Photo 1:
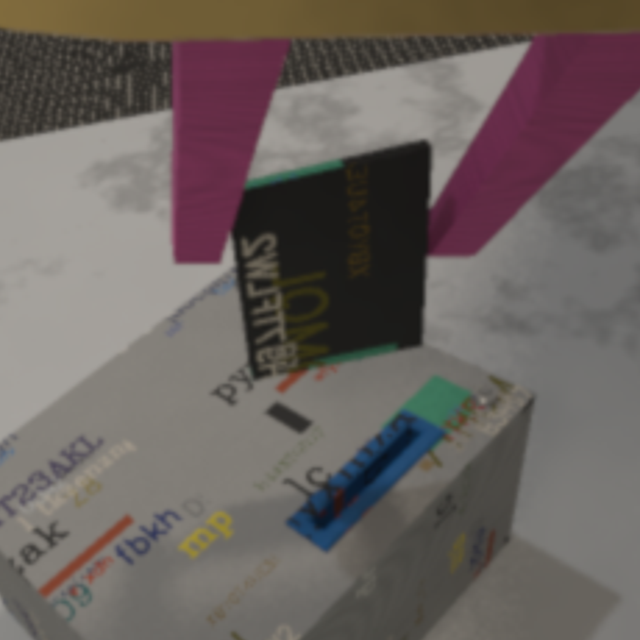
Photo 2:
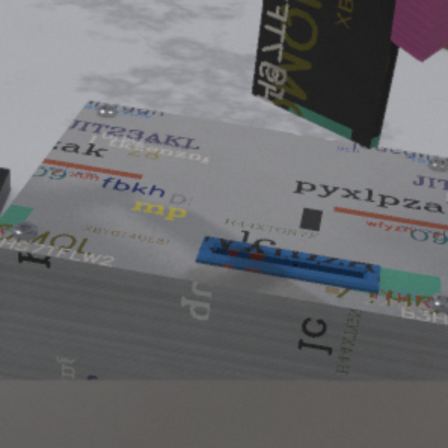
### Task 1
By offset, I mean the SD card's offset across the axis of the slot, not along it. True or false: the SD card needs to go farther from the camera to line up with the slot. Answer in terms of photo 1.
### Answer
False

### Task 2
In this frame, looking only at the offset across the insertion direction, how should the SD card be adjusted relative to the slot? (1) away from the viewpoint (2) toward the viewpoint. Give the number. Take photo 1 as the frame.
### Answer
2

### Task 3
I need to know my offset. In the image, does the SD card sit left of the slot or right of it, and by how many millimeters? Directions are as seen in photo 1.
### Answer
Left of it, 4.2 mm

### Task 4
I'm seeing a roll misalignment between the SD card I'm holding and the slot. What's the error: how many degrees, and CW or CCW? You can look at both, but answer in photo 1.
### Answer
36° CW

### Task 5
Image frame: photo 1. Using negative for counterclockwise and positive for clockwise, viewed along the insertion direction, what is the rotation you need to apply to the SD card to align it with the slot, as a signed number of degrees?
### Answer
-36°

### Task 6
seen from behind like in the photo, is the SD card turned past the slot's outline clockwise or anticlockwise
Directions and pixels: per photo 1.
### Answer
clockwise
